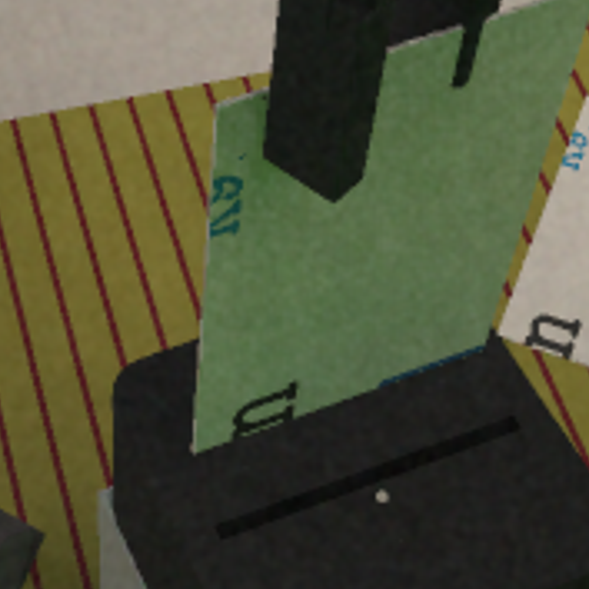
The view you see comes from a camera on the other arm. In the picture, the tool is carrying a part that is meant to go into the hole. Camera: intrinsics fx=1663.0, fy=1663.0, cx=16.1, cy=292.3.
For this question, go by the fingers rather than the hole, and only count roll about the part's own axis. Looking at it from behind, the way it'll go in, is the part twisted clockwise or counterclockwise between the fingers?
clockwise

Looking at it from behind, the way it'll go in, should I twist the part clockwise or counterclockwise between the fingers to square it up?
counterclockwise

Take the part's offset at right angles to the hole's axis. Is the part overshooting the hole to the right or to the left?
left

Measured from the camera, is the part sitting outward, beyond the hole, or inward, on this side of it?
Outward
